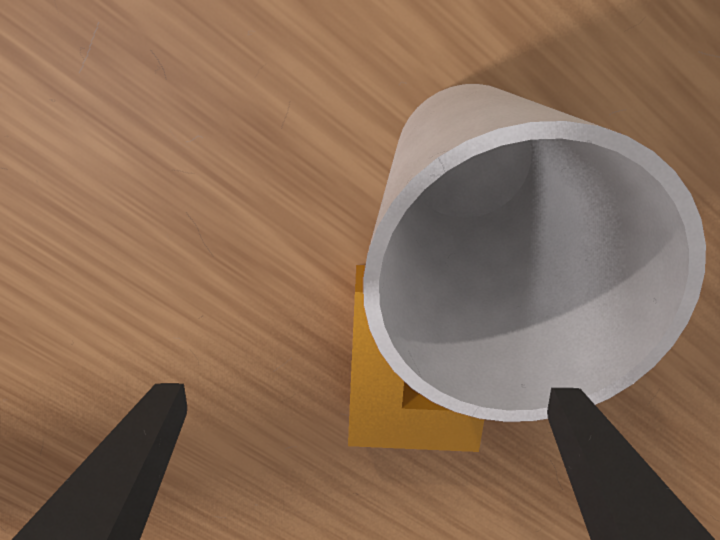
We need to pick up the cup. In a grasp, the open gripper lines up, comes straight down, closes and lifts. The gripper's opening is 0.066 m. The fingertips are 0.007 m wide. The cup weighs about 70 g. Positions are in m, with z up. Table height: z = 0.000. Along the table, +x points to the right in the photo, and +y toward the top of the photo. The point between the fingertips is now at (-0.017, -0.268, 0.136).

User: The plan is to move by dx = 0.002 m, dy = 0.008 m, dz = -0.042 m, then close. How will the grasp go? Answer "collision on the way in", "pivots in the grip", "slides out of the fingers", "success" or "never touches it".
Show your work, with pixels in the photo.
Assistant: Open fingertips: (235, 257) and (515, 259)
Their height above the table: 0.094 m
Way in: clear.
The fingers overlap it by 0.010 m from their tips.
Width at the pads: 0.004 m
Once gripped, the pads press on it head-on.
Weight: about 70 g
Center of mass: (490, 204), 0.035 m horizontally from the middle of where it's gripped
The pads can hold that.
Answer: success
